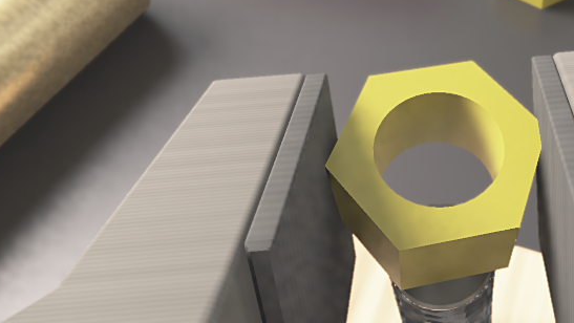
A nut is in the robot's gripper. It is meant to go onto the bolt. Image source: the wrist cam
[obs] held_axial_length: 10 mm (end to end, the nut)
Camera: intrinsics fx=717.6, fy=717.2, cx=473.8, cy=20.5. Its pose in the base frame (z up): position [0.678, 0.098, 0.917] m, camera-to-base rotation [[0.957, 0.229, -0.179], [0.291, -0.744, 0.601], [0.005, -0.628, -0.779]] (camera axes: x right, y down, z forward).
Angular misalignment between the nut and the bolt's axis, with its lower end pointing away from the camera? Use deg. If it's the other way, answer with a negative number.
-1

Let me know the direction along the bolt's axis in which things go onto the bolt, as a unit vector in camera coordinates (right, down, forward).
[0.00, 0.63, 0.78]

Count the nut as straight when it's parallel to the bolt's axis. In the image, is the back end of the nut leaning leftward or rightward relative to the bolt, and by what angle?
Rightward, 3°

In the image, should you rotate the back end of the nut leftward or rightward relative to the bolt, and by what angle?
Leftward, 3°

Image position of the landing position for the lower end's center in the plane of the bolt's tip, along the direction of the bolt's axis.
[437, 201]

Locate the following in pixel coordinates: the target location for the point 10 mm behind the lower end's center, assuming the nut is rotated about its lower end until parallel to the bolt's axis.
[433, 149]

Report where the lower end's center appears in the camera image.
[436, 193]

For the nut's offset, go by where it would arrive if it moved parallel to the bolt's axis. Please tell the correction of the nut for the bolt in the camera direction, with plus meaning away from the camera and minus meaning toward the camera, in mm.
-5.8 mm

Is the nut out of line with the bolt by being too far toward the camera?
No

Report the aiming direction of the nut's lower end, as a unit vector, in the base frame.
[-0.05, -0.03, -1.00]

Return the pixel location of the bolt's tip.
[441, 252]

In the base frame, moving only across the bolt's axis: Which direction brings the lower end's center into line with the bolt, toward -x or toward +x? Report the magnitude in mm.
+x, 2.3 mm

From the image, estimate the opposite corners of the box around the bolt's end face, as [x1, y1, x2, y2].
[387, 202, 495, 308]

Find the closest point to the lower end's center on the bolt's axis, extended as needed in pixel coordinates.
[441, 245]

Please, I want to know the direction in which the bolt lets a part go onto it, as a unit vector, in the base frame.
[0.00, 0.00, -1.00]

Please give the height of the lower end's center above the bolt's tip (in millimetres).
2.0 mm

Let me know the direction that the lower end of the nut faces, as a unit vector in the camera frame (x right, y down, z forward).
[-0.06, 0.64, 0.77]

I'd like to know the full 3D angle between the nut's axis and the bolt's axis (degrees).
4 deg
